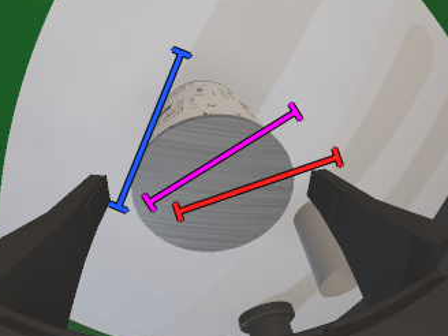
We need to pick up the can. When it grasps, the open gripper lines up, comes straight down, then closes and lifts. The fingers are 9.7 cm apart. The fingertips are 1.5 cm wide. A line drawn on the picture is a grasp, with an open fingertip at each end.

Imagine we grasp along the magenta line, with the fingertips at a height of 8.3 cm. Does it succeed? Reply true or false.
true
